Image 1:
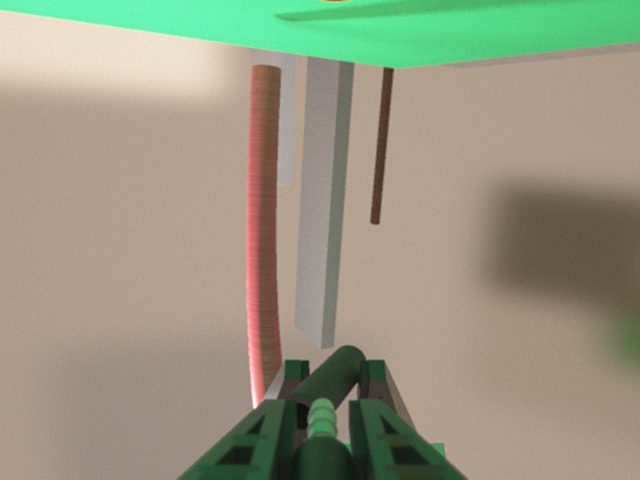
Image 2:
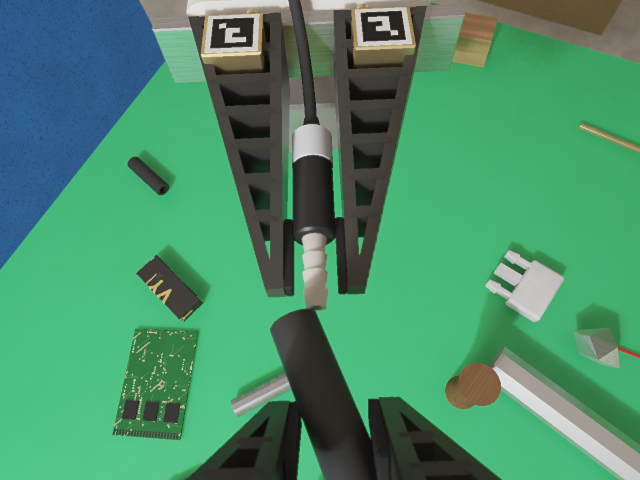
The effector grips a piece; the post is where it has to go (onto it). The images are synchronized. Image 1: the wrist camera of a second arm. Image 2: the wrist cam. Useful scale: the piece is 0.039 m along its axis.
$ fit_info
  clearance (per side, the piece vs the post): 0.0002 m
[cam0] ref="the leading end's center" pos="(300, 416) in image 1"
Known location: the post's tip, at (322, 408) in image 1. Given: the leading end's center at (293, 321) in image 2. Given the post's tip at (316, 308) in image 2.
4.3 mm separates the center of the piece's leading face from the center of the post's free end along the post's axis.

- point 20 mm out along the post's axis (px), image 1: (322, 368)
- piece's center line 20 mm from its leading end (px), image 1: (329, 384)
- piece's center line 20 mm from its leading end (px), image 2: (326, 406)
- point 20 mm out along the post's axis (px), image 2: (318, 395)
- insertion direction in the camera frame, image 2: [-0.03, -0.90, 0.44]
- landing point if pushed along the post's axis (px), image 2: (292, 302)
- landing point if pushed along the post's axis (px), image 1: (299, 426)
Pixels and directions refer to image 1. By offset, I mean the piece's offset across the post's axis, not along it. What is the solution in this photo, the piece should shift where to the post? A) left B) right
B
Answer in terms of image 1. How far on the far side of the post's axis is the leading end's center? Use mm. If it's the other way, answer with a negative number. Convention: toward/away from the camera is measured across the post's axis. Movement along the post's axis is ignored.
4.7
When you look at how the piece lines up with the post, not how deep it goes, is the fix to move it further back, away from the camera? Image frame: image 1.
No
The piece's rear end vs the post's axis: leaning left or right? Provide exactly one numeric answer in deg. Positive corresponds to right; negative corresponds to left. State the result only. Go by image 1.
21
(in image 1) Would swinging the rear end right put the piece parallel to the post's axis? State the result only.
no
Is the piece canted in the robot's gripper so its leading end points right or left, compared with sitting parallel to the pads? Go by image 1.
left
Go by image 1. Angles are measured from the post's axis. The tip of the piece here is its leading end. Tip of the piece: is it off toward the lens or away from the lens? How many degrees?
Toward the lens, 4°
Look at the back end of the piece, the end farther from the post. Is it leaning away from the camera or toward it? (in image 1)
Away
